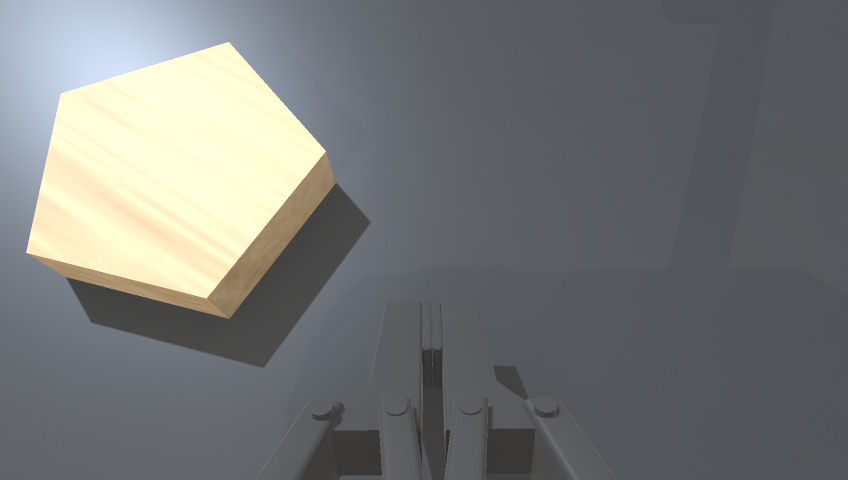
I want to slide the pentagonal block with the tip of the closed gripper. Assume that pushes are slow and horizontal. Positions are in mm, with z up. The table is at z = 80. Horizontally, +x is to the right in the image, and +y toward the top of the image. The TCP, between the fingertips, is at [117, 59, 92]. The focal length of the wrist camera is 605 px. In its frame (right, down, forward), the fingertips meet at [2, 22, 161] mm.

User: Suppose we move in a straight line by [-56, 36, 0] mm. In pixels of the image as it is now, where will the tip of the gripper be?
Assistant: [237, 202]

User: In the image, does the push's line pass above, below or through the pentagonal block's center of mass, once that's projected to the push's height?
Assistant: Through it

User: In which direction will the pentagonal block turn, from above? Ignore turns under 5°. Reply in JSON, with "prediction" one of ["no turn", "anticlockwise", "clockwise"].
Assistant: {"prediction": "no turn"}
